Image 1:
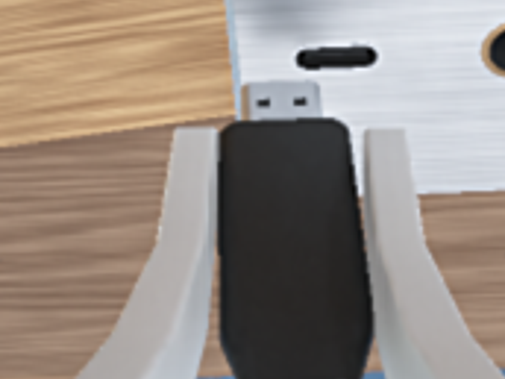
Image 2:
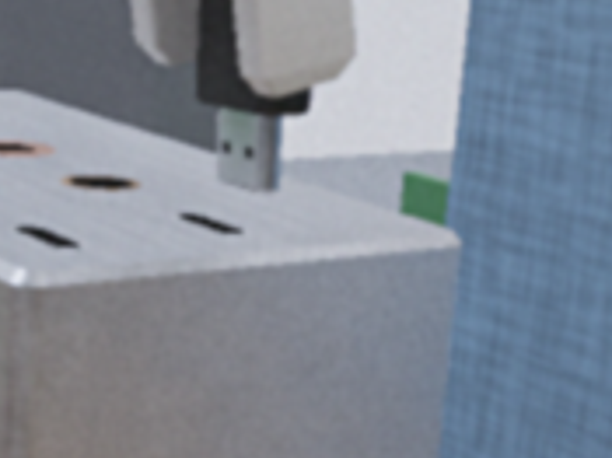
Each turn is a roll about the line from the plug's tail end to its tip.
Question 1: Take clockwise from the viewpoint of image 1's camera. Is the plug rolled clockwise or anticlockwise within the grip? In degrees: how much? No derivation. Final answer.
0°
